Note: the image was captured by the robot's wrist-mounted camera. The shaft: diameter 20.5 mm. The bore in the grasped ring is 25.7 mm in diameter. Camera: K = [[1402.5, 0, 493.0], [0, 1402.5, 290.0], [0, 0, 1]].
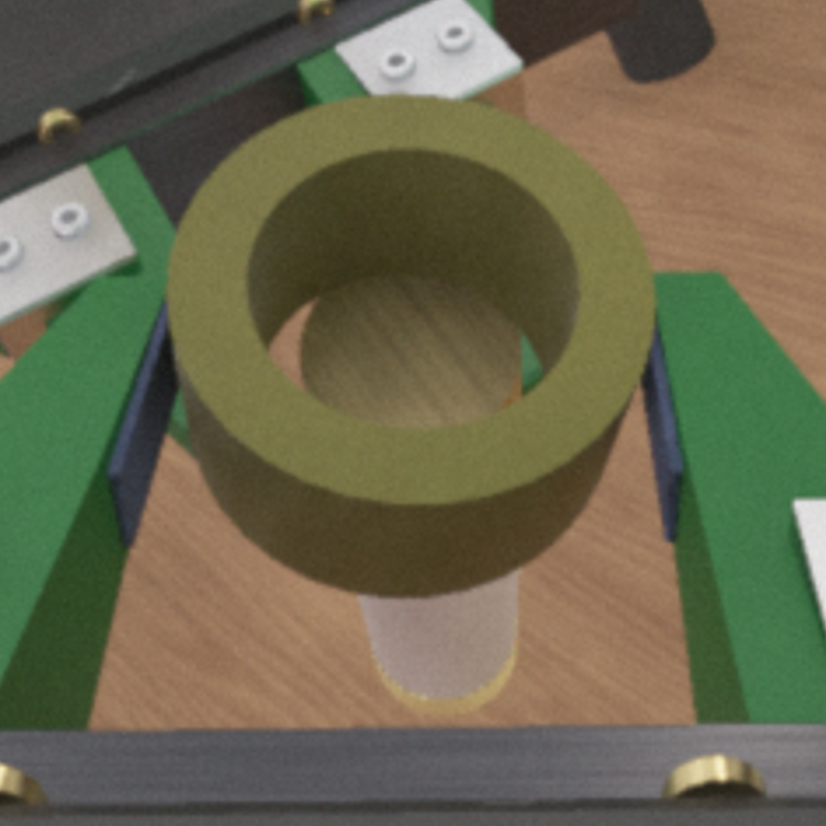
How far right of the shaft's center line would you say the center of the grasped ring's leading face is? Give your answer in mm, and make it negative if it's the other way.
-1.2

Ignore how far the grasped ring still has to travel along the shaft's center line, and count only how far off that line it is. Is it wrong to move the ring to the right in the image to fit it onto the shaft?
No

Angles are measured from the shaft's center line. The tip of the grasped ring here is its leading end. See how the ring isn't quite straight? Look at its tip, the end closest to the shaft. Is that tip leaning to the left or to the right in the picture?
Left

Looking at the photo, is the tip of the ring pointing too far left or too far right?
It's pointing too far left.

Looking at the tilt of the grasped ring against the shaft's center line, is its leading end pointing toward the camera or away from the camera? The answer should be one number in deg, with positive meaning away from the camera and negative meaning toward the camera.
-2

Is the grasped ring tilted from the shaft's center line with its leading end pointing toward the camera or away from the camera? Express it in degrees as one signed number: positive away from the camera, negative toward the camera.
-2

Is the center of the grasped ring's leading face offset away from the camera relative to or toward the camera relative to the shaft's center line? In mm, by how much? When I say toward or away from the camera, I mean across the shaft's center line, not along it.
toward, 6.0 mm

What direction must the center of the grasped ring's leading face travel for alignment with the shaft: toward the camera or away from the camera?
away
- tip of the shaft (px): (410, 347)
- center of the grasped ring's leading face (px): (403, 396)
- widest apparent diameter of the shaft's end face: 223 px
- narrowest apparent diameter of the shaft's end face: 197 px
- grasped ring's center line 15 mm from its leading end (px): (412, 306)
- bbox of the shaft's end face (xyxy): [299, 252, 522, 450]
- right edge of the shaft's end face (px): (520, 333)
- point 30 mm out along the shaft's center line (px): (388, 158)
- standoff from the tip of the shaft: 2.3 mm
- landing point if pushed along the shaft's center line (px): (405, 407)
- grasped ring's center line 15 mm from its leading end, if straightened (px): (392, 315)
